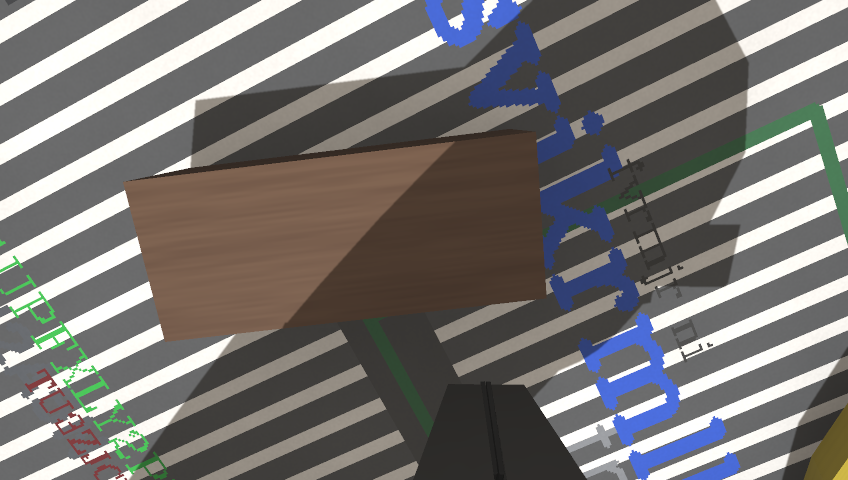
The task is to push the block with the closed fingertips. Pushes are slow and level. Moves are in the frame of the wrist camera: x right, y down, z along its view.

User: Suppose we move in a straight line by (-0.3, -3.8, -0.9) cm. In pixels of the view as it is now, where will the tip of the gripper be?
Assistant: (475, 213)

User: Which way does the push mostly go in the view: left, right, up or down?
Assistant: up

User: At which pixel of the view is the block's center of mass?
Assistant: (351, 226)

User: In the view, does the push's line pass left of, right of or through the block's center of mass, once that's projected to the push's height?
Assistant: Right of it

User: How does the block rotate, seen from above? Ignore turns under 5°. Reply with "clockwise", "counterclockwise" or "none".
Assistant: counterclockwise

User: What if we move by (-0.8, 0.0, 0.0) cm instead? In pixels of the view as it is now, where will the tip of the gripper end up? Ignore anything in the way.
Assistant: (446, 399)

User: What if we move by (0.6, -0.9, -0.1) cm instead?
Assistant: (514, 358)
